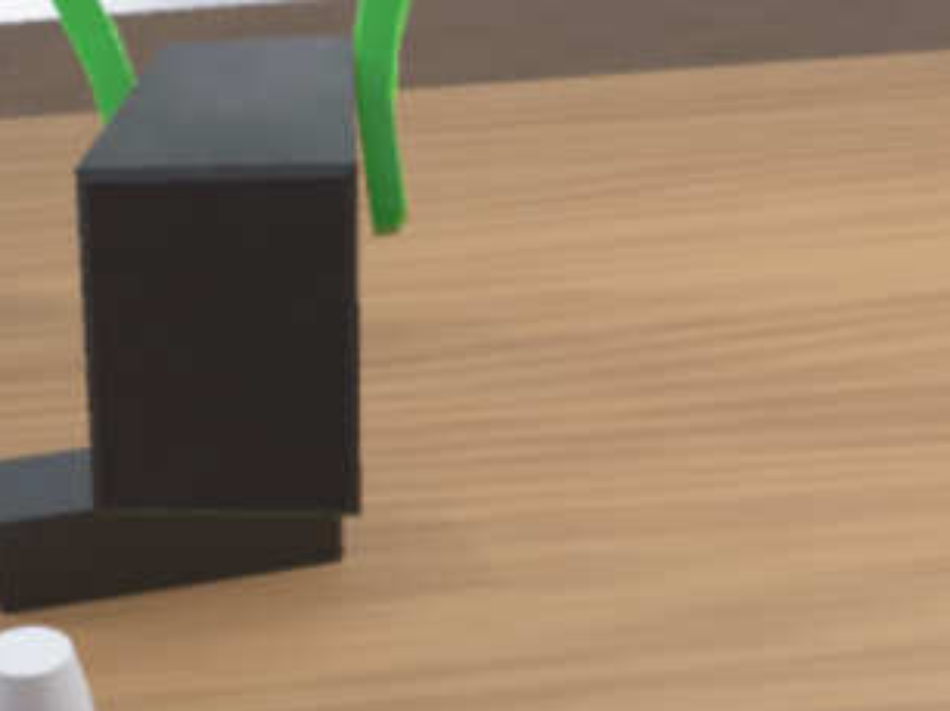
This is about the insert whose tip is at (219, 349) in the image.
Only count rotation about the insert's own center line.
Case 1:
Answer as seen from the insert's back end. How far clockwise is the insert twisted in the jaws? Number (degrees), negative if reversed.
-7
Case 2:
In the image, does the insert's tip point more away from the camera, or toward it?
Toward
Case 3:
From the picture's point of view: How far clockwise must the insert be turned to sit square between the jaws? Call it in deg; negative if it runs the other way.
-7
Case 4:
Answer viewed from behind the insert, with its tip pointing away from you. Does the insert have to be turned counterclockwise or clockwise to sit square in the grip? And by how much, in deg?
7 degrees clockwise
